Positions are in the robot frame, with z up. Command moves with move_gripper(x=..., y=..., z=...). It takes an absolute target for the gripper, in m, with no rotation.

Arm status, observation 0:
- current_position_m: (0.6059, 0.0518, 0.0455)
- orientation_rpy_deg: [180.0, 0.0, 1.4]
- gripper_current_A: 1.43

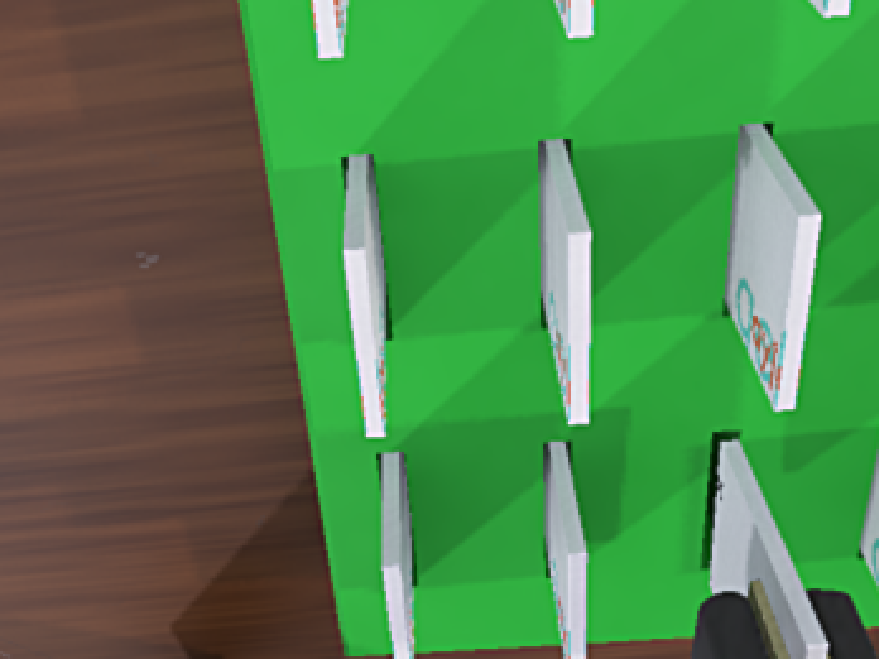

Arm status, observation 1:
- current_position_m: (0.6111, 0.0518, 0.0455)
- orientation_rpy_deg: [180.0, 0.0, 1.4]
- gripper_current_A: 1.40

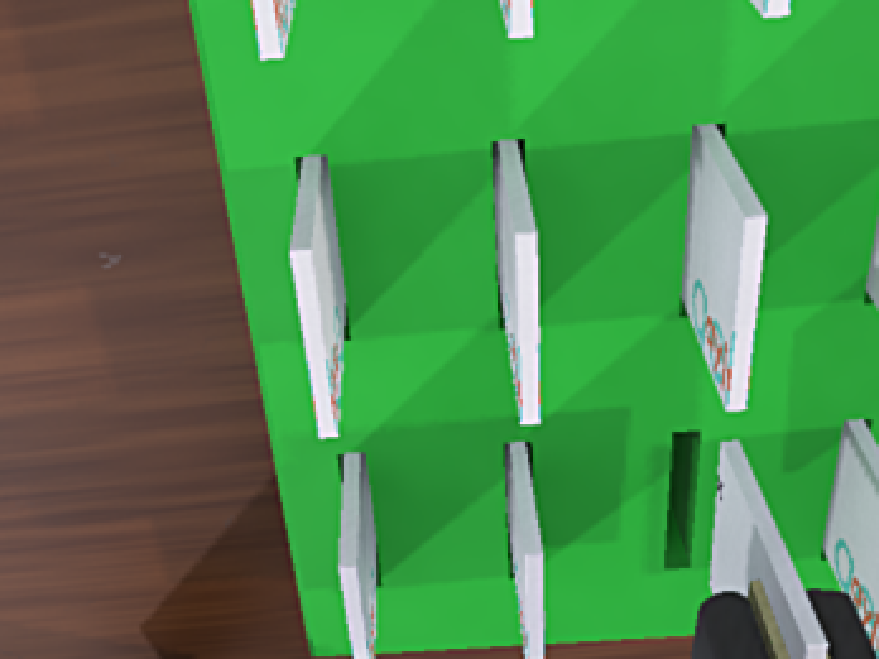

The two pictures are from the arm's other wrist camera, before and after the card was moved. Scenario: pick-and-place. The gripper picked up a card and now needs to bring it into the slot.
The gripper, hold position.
move_gripper(x=0.6111, y=0.0518, z=0.0455)
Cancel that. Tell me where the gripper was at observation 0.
(0.6059, 0.0518, 0.0455)
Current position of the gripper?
(0.6111, 0.0518, 0.0455)
